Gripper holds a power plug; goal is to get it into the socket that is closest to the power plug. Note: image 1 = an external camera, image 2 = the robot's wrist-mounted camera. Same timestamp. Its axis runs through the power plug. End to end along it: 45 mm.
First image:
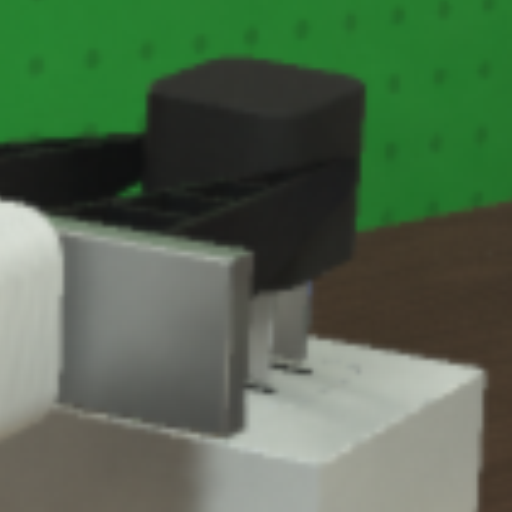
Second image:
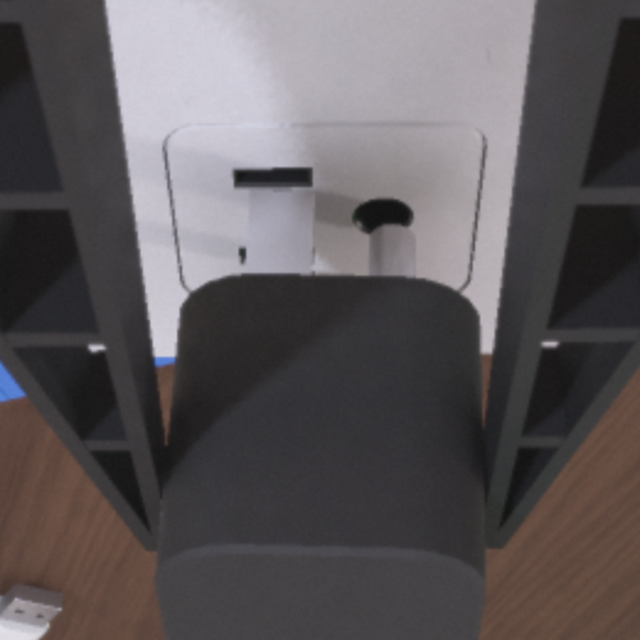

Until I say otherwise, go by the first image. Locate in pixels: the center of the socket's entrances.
(241,372)

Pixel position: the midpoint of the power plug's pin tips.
(239,361)

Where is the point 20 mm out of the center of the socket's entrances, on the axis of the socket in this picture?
(247,249)

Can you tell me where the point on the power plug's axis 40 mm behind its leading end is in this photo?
(256,116)

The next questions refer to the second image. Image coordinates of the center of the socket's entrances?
(325,217)

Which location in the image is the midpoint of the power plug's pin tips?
(334,234)

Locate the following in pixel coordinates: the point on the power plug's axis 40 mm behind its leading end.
(322,584)

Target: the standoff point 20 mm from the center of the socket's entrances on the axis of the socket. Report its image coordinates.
(326,383)

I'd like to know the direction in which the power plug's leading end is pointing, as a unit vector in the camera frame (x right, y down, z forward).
[0.03, -0.85, 0.52]

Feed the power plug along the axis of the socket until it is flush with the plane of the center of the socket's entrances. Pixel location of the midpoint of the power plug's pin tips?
(334,223)

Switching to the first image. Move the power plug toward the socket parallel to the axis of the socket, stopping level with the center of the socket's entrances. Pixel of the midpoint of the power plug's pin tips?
(239,370)

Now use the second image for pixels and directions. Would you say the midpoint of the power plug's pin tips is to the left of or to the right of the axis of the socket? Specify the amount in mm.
right, 0.9 mm

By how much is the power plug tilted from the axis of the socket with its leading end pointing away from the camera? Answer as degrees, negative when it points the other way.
1

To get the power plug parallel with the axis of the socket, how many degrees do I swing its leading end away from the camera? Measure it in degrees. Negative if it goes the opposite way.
-1

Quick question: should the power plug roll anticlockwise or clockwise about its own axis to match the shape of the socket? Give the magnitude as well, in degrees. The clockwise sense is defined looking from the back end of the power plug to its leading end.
0 degrees

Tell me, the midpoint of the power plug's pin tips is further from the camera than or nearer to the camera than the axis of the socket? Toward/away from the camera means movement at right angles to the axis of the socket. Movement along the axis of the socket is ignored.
further

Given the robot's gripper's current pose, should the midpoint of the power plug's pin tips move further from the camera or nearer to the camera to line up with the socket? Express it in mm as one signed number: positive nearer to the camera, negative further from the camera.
0.9
